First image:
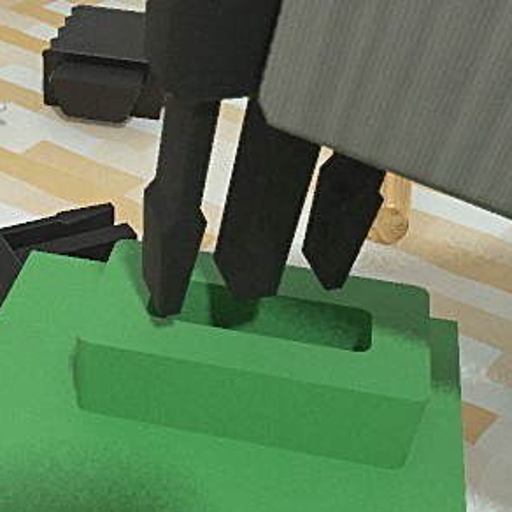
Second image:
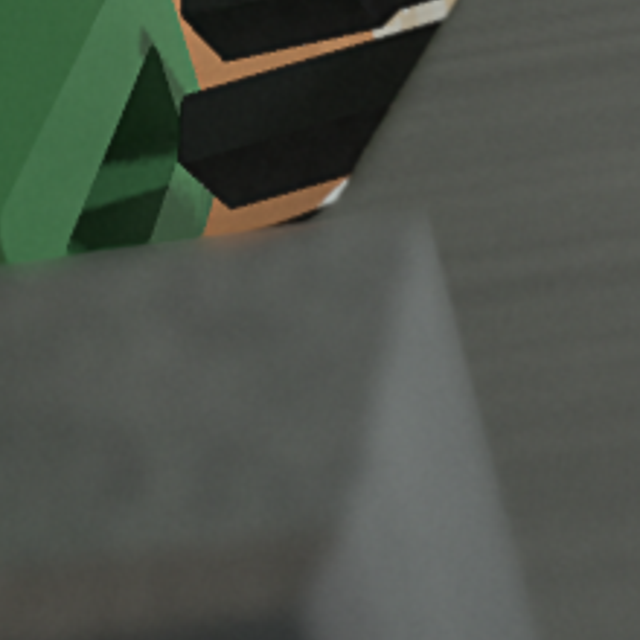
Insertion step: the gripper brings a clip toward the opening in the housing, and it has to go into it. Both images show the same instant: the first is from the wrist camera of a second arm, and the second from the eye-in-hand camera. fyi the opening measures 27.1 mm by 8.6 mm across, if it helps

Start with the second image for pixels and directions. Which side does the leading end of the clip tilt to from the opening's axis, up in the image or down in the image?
down
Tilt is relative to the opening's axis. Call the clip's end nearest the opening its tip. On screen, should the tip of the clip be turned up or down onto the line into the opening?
up
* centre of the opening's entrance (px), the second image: (131, 189)
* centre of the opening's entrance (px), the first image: (259, 312)
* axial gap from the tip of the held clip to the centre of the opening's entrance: 4 mm
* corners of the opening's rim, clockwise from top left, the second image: (153, 36), (185, 137), (103, 376), (62, 256)
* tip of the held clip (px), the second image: (200, 155)
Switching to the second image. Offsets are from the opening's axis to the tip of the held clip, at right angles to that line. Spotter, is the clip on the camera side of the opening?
No
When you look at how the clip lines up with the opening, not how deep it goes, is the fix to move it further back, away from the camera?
No
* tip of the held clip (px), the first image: (243, 280)
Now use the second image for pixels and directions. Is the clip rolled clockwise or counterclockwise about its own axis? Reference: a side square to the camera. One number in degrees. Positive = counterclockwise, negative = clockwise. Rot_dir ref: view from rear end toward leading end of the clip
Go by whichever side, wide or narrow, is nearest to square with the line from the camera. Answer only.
-32.1
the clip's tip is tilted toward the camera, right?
no
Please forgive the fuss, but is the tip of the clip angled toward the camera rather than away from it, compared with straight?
No
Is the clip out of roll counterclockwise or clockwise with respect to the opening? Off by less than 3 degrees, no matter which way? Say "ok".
counterclockwise
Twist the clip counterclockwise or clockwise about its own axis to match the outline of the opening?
clockwise
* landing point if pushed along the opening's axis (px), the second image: (139, 168)
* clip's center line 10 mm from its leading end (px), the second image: (337, 115)
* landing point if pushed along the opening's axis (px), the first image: (238, 308)
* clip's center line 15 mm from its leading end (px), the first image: (270, 174)
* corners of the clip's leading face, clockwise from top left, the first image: (140, 272), (318, 246), (344, 287), (160, 317)
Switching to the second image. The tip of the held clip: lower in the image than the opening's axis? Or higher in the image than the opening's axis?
higher
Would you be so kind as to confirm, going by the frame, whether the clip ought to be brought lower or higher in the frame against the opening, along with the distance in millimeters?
Lower, 1 mm
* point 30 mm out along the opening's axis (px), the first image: (304, 67)
